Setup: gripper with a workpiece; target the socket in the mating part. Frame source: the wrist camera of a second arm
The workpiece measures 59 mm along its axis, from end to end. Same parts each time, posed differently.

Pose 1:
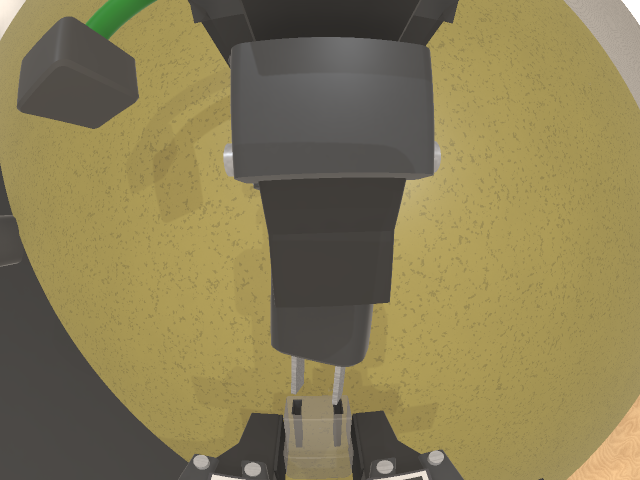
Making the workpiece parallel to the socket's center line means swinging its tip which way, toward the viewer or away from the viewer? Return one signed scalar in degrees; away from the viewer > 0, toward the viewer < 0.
0
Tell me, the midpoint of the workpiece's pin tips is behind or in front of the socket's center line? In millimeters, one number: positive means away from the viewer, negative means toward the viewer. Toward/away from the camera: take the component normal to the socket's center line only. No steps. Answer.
0.0
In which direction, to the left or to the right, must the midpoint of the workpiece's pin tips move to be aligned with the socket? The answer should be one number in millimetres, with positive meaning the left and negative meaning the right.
-0.1
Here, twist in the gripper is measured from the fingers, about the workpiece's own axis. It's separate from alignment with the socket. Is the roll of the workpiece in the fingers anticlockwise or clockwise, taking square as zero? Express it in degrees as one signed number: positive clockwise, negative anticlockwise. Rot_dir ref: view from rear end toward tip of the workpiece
21
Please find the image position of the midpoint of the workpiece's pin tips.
(317, 394)

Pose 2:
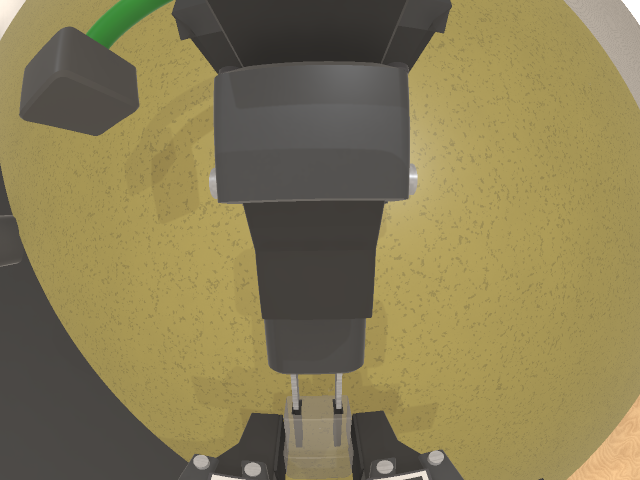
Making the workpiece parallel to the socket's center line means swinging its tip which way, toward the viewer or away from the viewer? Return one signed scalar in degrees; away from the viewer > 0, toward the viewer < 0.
0
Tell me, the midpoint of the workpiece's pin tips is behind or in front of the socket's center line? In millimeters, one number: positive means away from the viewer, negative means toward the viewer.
-0.3
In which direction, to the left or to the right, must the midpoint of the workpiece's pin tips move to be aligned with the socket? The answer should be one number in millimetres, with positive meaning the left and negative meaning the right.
0.0
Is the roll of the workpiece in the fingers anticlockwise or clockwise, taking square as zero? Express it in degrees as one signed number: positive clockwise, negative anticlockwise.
-1
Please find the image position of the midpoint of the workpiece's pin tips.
(317, 403)

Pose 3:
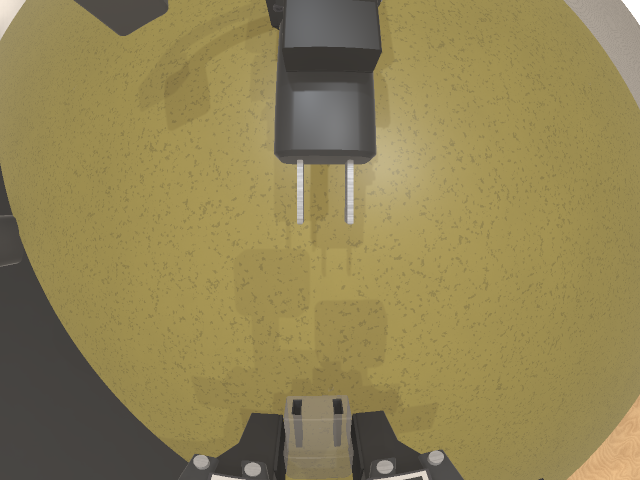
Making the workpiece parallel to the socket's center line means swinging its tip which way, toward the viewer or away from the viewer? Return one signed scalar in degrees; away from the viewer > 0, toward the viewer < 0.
-3
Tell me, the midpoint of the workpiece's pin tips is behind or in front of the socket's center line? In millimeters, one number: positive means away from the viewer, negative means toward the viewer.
3.9
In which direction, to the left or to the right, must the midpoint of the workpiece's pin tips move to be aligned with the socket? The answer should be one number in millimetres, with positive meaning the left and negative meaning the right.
2.6
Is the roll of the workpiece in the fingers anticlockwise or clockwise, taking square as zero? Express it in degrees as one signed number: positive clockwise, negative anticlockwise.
0
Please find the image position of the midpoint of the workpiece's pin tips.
(324, 223)

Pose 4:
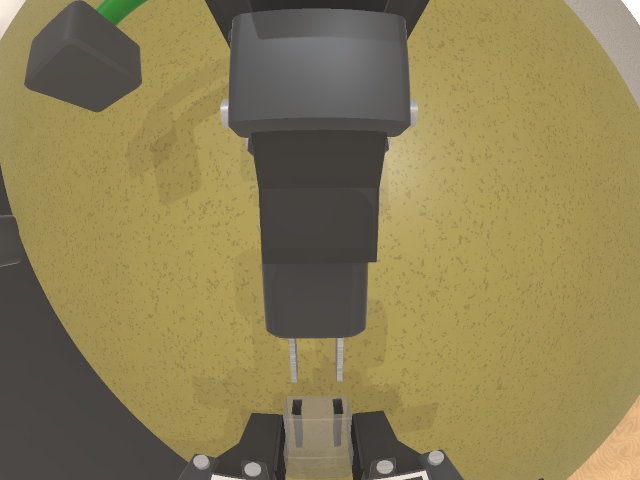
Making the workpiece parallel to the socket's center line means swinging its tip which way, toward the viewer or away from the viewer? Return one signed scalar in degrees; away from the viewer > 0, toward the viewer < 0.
0
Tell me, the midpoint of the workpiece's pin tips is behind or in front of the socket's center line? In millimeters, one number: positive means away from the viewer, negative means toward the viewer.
0.0
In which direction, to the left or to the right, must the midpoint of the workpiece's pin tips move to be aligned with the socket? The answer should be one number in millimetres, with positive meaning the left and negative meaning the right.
0.0
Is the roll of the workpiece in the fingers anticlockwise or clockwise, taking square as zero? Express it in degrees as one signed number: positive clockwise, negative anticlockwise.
0
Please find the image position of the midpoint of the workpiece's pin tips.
(316, 377)

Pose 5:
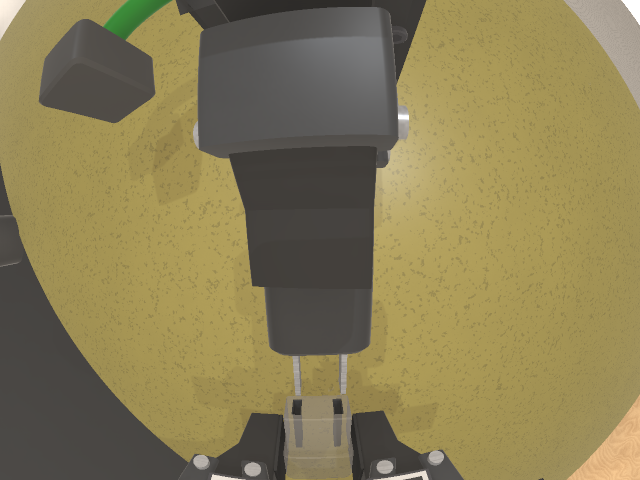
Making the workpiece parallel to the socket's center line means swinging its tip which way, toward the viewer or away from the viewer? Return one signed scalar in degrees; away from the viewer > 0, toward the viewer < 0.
-1
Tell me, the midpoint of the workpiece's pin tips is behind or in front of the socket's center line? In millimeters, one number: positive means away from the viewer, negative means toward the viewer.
-1.5
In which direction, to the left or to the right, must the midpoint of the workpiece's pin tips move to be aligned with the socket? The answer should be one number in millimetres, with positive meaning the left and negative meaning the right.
1.0
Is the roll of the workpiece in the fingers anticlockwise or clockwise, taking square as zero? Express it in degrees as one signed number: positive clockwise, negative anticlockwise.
-8
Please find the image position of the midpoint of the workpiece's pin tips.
(320, 389)

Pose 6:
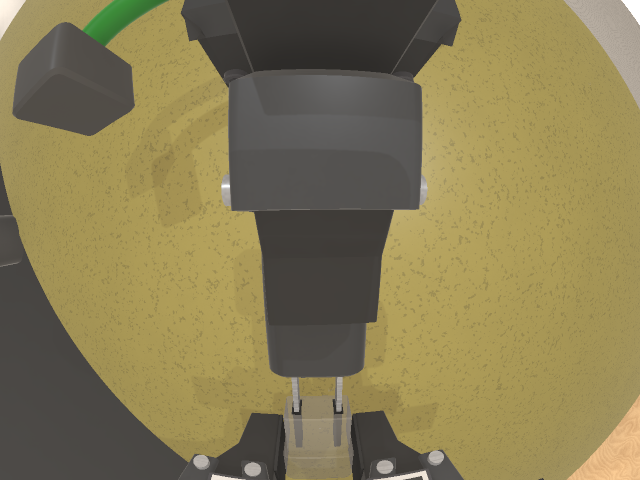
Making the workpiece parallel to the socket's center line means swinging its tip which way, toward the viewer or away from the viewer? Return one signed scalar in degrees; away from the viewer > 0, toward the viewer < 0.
0
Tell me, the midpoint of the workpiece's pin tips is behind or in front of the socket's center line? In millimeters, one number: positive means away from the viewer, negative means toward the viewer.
0.0
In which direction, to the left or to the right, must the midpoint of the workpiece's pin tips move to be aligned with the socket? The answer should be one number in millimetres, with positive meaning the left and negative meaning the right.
0.1
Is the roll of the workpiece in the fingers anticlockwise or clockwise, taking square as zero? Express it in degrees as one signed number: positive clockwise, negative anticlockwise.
1
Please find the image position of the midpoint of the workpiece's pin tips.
(317, 406)

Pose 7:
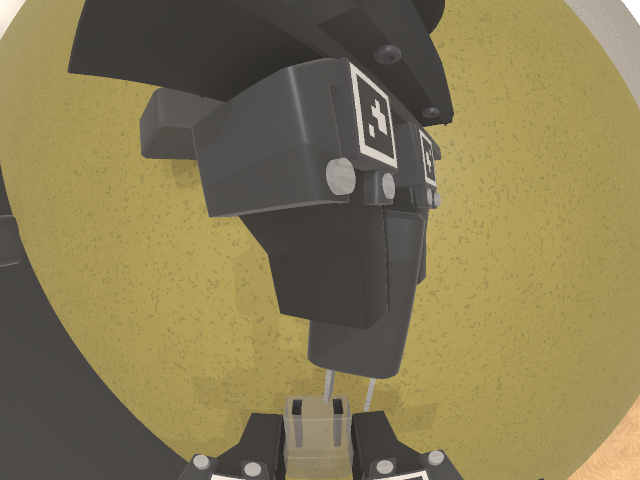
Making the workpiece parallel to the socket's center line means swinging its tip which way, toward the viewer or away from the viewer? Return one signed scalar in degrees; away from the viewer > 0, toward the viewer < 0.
-2
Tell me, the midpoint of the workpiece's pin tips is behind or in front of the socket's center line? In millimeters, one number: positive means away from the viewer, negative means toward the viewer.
1.6
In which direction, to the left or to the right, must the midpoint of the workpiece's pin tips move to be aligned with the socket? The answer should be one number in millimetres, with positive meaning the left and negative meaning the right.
9.3
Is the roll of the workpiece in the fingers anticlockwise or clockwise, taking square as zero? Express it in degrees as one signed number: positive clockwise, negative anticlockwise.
-18
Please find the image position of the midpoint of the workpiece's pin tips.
(347, 401)

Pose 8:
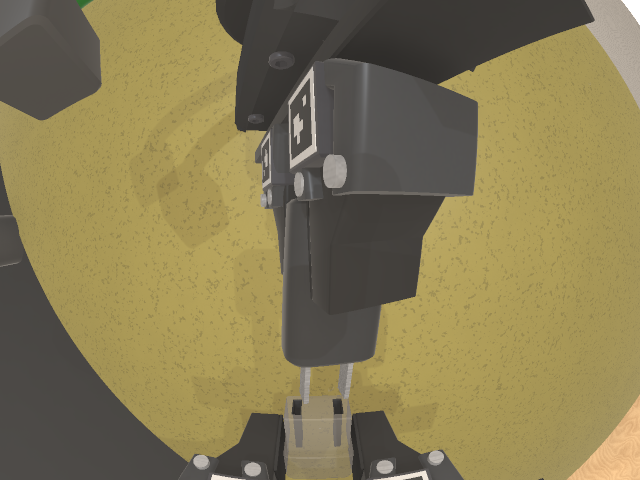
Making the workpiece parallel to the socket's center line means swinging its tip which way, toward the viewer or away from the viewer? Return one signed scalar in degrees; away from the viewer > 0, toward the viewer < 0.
0
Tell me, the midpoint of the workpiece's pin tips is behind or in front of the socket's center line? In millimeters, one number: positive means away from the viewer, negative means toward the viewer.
2.3
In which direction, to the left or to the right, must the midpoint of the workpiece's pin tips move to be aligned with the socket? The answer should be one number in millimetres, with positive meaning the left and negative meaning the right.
2.0
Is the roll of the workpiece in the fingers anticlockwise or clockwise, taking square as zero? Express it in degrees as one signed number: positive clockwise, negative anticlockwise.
6
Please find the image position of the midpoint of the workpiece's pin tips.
(323, 396)
